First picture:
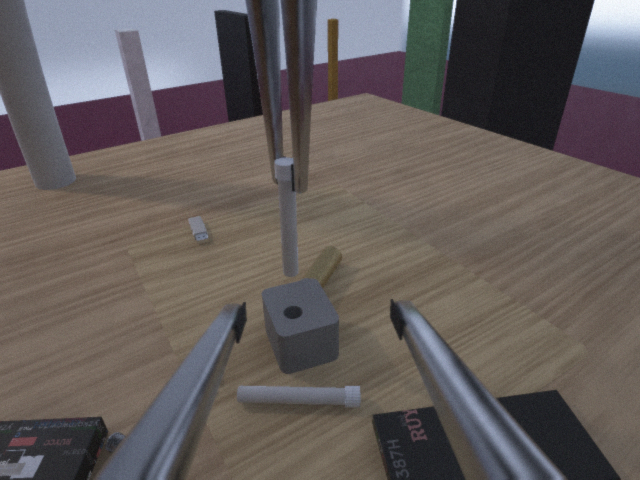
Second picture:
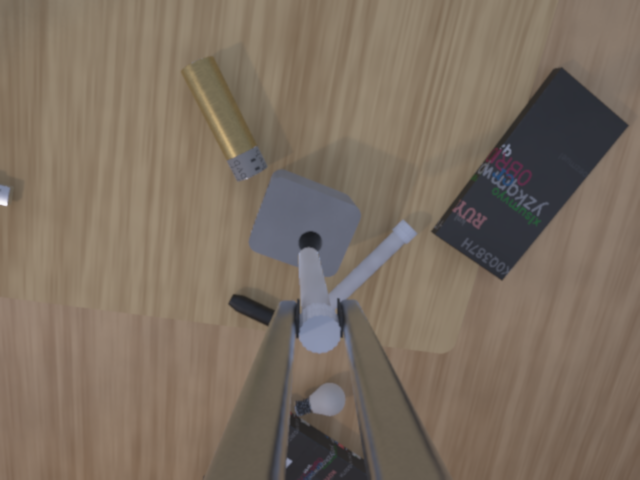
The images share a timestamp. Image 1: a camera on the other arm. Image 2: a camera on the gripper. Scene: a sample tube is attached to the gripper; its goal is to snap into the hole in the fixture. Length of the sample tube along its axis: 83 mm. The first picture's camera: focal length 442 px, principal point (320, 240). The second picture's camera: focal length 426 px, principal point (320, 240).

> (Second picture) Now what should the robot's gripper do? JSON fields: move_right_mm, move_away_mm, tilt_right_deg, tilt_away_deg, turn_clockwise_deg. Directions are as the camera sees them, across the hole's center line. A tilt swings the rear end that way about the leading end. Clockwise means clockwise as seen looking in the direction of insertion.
{"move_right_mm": 2.3, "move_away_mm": 2.6, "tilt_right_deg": 0, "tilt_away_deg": 1, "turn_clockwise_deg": 0}
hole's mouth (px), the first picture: (293, 312)
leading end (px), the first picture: (290, 272)
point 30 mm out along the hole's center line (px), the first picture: (290, 280)
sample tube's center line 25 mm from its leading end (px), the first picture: (289, 242)
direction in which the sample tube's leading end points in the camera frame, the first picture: [0.00, 0.85, 0.53]
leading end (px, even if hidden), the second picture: (308, 257)
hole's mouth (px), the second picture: (310, 242)
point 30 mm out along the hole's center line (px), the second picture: (313, 259)
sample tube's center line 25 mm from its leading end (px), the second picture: (311, 273)
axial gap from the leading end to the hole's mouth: 33.6 mm
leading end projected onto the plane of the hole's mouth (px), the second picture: (305, 239)
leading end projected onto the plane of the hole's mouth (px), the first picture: (293, 309)
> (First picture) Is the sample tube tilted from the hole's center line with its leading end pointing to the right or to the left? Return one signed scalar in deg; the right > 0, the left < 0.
-1
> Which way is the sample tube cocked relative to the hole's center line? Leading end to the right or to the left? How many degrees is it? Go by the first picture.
left, 1 degree
